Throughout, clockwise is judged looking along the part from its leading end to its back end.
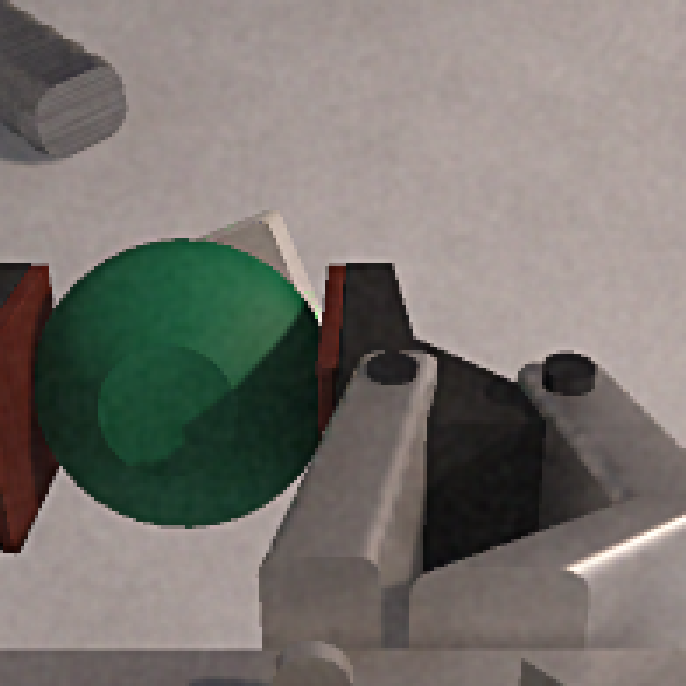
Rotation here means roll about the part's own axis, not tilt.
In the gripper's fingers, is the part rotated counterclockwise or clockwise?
Clockwise
